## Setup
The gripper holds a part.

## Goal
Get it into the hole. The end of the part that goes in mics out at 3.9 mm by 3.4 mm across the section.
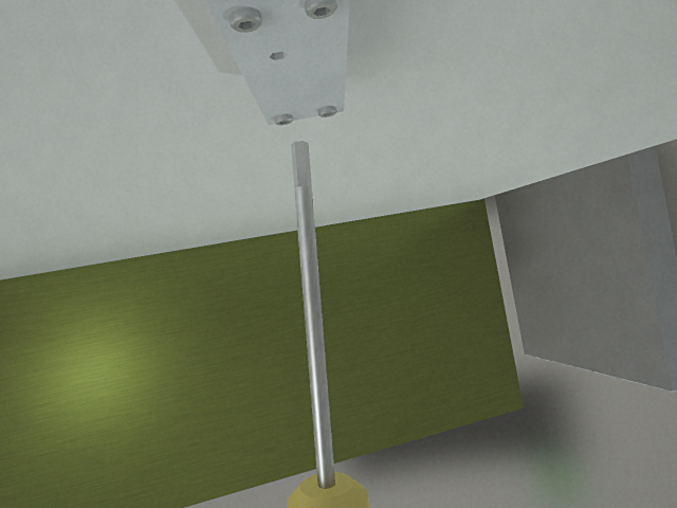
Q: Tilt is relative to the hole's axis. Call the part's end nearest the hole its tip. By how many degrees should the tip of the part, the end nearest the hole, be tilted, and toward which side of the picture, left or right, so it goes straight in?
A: 6° to the left

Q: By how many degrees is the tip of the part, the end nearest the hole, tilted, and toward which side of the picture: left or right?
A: 6° to the right

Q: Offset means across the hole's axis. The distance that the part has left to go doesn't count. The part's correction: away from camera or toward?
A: Toward the camera.

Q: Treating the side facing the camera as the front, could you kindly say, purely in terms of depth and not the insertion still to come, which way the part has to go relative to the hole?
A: Toward the front

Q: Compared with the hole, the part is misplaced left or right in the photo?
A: Right

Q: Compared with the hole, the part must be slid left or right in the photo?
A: Left
